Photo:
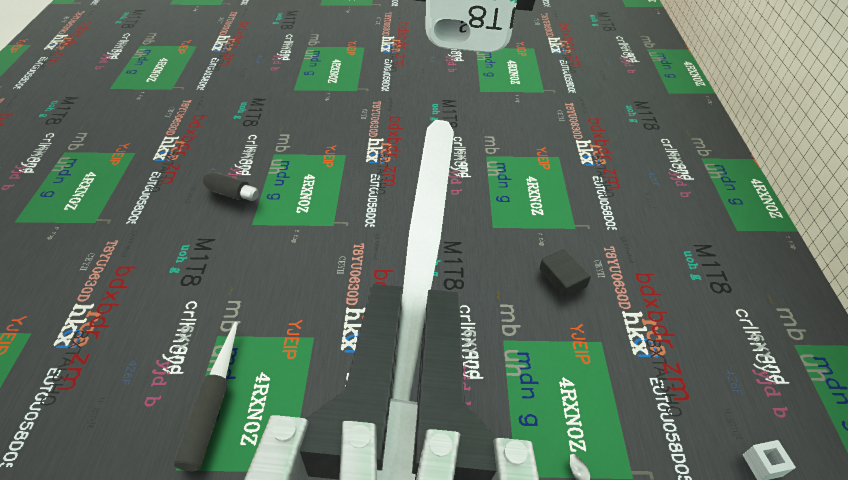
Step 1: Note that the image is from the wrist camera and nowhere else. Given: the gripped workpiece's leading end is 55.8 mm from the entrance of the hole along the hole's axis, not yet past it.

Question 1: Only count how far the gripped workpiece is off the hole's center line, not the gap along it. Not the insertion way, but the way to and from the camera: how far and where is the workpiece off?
3.1 mm too close to the camera

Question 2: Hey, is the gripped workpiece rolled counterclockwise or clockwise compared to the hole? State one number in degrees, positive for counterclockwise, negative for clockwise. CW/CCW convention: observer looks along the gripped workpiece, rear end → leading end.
-2.7

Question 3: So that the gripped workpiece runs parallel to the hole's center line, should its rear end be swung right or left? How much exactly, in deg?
0.9° left

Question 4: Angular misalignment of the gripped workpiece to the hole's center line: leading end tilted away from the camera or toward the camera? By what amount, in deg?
3.7° away
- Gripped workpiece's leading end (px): [441, 123]
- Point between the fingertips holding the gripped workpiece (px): [413, 307]
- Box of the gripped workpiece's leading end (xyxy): [433, 120, 449, 127]
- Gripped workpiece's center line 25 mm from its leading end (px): [433, 175]
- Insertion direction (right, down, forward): [0.14, -0.83, 0.54]
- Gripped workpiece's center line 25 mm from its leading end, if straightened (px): [431, 179]
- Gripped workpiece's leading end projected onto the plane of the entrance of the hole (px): [458, 25]
